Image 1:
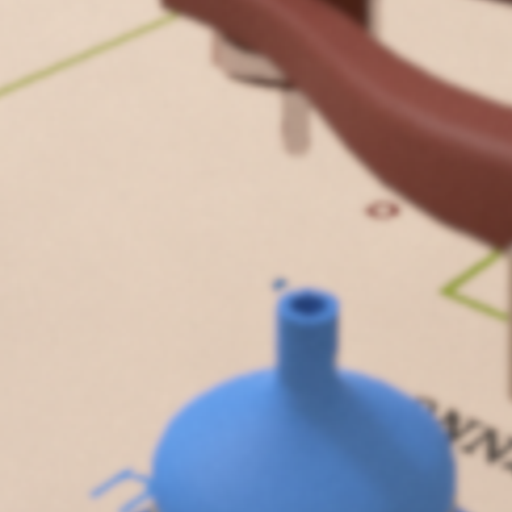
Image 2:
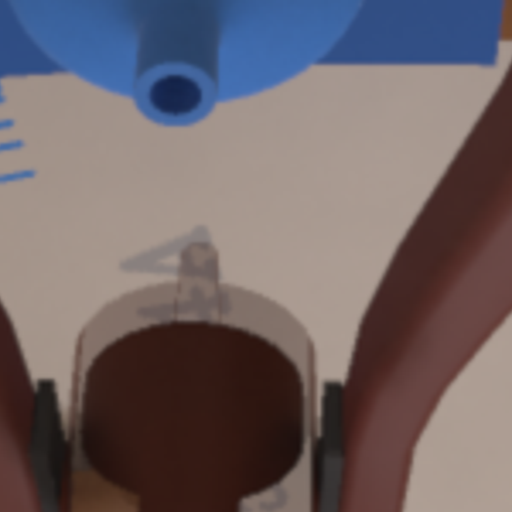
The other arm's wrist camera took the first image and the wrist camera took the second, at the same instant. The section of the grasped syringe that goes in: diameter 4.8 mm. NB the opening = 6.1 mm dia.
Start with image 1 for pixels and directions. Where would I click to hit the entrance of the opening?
(308, 304)
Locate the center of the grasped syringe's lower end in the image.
(296, 150)
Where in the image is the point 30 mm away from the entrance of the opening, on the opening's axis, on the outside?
(311, 131)
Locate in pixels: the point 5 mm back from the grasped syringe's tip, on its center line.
(296, 118)
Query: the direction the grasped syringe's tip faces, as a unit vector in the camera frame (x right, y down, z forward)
[-0.03, 0.90, 0.44]
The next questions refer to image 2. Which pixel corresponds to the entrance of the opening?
(175, 95)
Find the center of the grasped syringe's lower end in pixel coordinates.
(199, 254)
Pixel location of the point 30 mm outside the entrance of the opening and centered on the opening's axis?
(164, 271)
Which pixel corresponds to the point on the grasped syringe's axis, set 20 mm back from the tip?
(193, 403)
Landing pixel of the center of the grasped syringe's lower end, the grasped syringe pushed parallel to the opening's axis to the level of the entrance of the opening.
(206, 89)
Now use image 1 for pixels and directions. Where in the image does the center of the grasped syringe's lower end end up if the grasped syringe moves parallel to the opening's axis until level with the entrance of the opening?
(293, 315)
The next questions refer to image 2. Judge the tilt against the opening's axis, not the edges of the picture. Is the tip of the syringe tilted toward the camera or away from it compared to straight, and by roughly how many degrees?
Toward the camera, 1.8°
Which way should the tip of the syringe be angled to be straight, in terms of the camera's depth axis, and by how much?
Away from the camera, 1.8°
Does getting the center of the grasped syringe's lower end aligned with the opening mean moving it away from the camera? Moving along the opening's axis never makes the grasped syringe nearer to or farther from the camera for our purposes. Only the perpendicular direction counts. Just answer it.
yes
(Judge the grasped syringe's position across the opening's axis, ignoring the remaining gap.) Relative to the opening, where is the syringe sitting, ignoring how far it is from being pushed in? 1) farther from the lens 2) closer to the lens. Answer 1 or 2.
2
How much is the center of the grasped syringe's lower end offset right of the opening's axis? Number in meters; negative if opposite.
+0.0035
